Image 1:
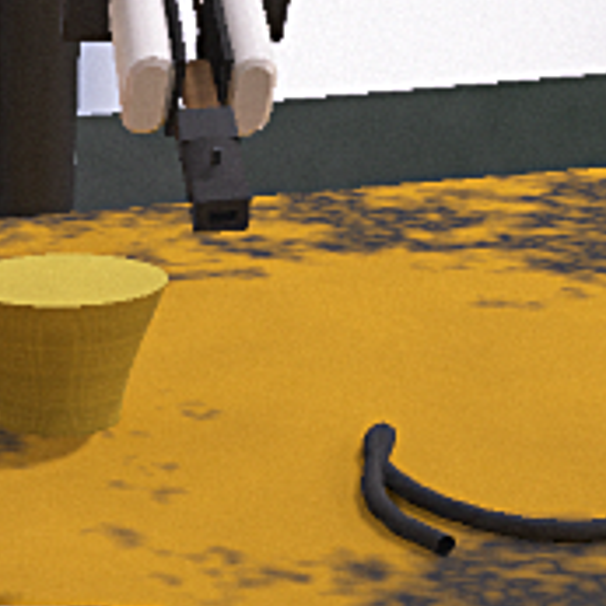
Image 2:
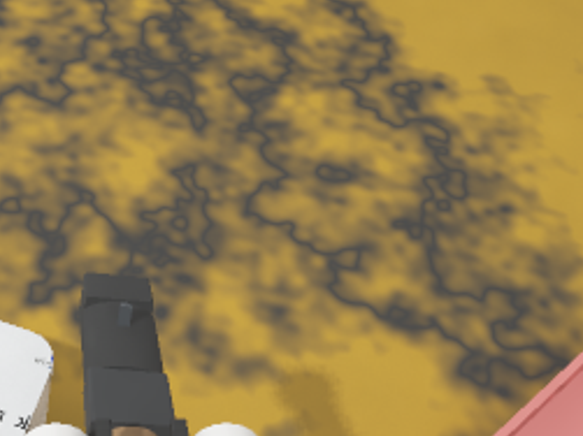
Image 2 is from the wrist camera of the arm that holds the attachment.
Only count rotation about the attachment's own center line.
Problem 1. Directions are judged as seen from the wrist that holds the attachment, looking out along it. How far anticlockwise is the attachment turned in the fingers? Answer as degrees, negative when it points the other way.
-6

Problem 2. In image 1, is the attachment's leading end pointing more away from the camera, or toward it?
Toward

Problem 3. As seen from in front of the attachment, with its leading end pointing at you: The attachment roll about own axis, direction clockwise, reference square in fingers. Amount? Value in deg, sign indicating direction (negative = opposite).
-6
